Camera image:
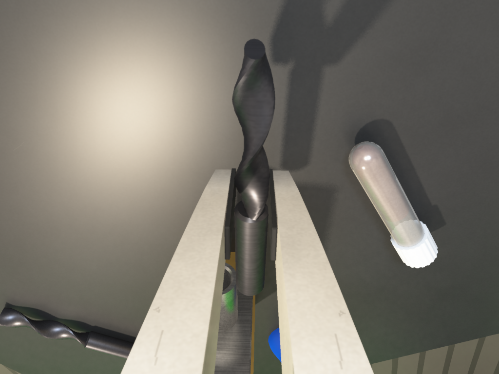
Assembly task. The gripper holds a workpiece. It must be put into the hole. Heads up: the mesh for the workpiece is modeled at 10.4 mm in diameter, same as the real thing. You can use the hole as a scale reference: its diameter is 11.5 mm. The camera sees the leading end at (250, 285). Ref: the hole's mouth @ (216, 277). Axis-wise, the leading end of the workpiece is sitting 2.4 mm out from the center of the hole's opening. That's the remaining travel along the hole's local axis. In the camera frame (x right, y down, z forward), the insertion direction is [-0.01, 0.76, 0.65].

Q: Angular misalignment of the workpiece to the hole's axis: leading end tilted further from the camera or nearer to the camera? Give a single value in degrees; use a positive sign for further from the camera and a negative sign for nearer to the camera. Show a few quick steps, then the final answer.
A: If it were straight, the workpiece would be seen about 36° from end-on
It's seen about 33° from end-on
Its tail end leans 36 - 33 = 3° nearer to the camera, so its leading end points further from the camera
So: +3

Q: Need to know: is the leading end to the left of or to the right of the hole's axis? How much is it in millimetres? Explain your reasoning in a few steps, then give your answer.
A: Leading end at (250, 285), hole at (216, 277)
Gap along the axis ≈ 2.4 mm
Pushed straight in, it lands at (250, 288)
Its miss has a component of 33.4 px to the right
Scale that way ≈ 2.66 px/mm
Offset = 33.4 / 2.66 = 12.6 mm
So: Right, 12.6 mm

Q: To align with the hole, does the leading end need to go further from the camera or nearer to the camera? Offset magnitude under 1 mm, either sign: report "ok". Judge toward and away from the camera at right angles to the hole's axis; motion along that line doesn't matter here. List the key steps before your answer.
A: Leading end at (250, 285), hole at (216, 277)
Gap along the axis ≈ 2.4 mm
Pushed straight in, it lands at (250, 288)
Its miss has a component of 12.4 px nearer to the camera
Scale that way ≈ 2.21 px/mm
Offset = 12.4 / 2.21 = 5.6 mm
So: Further

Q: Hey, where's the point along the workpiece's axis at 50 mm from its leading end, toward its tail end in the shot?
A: (252, 185)

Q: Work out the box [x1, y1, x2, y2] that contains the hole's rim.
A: [201, 265, 231, 290]

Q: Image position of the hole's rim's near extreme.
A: (216, 290)

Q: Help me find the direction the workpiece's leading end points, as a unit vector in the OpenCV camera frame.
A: [-0.01, 0.73, 0.68]

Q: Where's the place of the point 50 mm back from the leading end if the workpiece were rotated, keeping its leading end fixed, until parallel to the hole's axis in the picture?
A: (251, 181)

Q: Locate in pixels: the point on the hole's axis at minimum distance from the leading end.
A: (216, 273)
